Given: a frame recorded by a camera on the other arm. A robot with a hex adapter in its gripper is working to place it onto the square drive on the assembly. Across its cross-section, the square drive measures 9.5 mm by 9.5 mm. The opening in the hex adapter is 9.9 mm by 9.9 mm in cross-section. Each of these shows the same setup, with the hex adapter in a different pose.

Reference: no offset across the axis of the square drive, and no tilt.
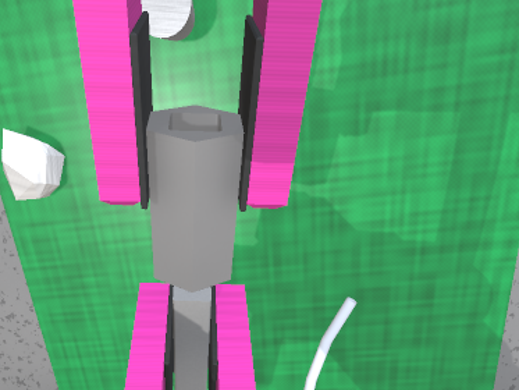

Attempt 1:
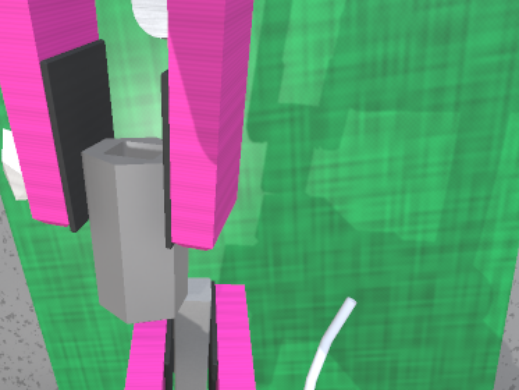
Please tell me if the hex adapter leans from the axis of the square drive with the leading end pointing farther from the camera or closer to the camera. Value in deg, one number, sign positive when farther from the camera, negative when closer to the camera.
-6
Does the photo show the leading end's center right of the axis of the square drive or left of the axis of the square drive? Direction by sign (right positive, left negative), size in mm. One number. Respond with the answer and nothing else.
-11.6
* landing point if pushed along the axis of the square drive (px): (145, 310)

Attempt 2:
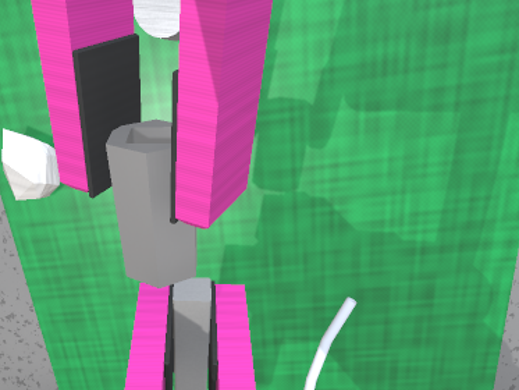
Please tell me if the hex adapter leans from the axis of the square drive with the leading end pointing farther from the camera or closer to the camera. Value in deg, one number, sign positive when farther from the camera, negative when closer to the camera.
-1
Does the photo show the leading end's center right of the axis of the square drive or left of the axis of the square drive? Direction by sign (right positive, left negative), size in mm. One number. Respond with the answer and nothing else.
-7.5
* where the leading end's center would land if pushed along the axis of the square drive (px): (163, 268)

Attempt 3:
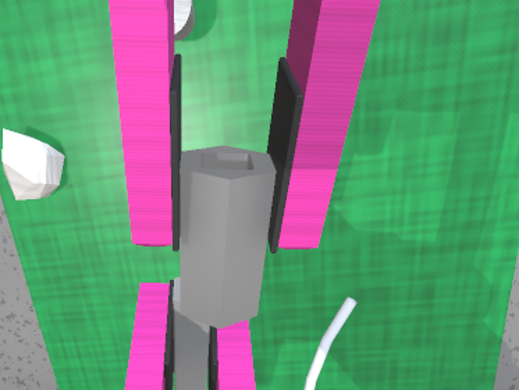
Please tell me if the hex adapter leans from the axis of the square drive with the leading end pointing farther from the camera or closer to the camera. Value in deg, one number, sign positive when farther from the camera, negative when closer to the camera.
-5
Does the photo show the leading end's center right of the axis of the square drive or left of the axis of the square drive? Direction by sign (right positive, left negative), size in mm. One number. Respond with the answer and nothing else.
6.4
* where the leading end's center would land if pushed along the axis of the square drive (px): (217, 306)

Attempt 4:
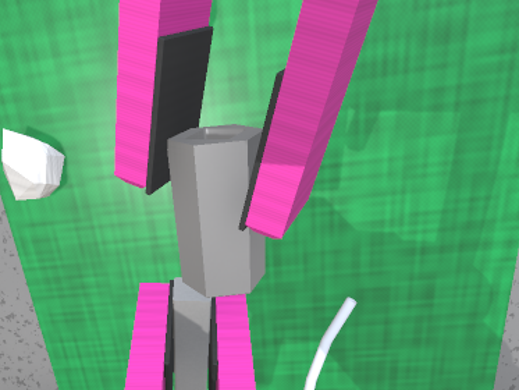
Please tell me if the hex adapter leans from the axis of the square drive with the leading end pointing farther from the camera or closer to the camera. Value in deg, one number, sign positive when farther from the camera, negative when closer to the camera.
-9
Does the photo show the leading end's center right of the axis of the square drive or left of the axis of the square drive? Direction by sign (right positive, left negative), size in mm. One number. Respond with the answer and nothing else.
7.8
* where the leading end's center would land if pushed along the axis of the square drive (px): (223, 288)

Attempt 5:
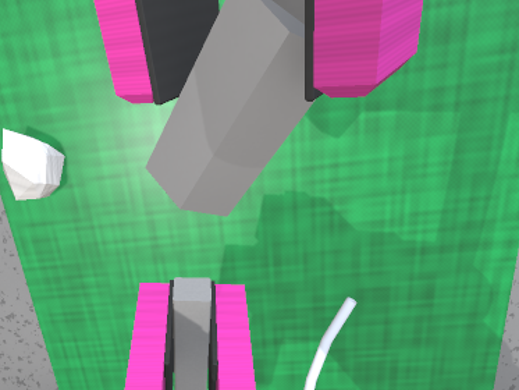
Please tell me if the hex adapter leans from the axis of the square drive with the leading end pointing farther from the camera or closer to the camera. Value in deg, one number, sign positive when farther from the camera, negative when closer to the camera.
16
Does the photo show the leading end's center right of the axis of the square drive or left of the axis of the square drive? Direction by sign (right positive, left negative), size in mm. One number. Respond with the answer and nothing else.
-0.2
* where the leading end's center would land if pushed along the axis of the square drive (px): (191, 301)

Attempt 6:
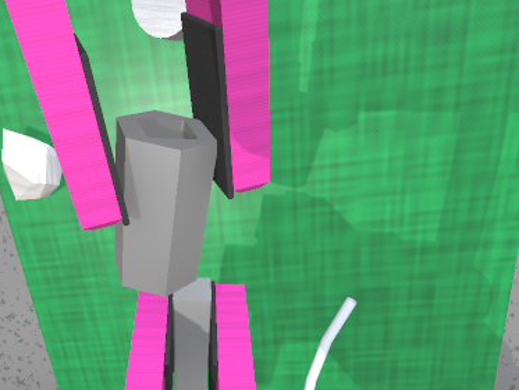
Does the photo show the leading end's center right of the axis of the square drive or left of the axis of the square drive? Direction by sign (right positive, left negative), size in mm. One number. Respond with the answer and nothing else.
-9.1
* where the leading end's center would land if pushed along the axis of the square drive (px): (156, 289)

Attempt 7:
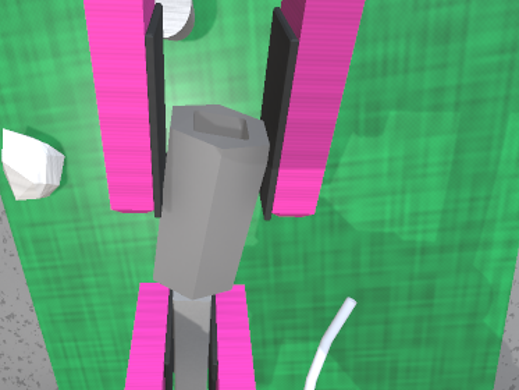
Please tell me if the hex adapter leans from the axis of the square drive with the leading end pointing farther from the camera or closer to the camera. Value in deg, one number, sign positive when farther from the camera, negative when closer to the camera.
2
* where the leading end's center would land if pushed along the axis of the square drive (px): (192, 300)
